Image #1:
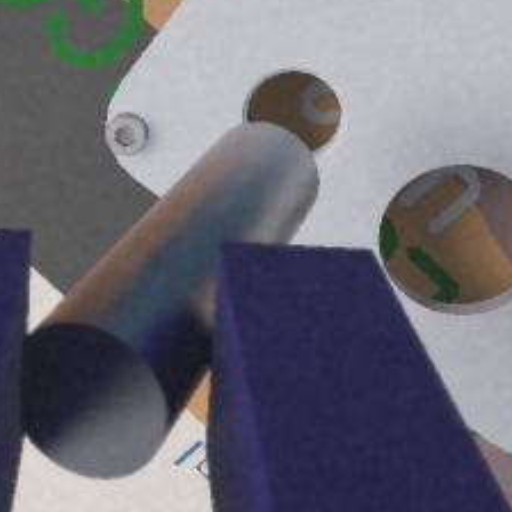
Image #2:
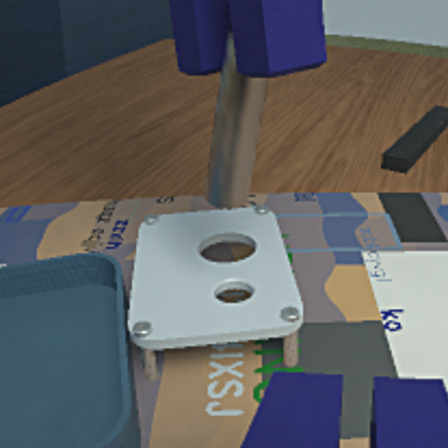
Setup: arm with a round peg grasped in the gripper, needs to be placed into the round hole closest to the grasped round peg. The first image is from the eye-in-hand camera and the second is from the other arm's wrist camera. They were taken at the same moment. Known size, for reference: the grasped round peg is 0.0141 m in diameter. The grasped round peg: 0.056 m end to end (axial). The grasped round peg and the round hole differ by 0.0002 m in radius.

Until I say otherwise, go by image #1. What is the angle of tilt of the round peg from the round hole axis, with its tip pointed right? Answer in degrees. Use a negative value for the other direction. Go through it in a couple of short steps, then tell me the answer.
Tip at [261, 177]
50 mm back along its center line: [110, 369]
If it were straight, that would be at [240, 369]
The difference has a component of 132.0 px left
At about 11.94 px/mm, that's 132.0 / 11.94 = 11.1 mm
Its tail end leans asin(11.1 / 50) = 13° that way, so its tip points right
Answer: 13

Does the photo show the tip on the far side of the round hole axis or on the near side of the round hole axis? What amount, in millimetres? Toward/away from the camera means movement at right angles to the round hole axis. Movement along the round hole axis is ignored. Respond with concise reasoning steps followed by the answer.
Image #1: tip at [261, 177], round hole at [294, 117]
Image #2: tip at [226, 196], round hole at [233, 290]
Let g be the gap along the axis, d the offset away from image #1's camera, and s the offset to the right in image #1
s ≈ -3.7 mm
In image #1 it looks 7.4 mm out along the axis: 0.27 g + 0.96 d + 0.04 s = 7.4
In image #2 it looks 30.2 mm out along the axis: 0.82 g + 0.33 d + 0.46 s = 30.2
Solving: g = 40.3 mm, d = -3.5 mm
Answer: Near side, 3.5 mm
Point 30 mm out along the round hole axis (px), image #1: [291, 180]
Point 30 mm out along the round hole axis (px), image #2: [229, 217]
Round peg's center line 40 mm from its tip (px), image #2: [244, 82]
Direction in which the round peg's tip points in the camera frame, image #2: [-0.23, 0.72, 0.66]
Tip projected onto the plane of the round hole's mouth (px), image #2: [232, 298]
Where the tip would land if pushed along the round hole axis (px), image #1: [270, 94]

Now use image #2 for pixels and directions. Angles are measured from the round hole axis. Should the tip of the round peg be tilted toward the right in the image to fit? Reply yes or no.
yes

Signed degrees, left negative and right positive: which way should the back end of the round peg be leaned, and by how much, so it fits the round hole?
-9°

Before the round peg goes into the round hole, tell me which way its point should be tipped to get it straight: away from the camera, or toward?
Toward

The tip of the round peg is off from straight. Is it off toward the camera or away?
away
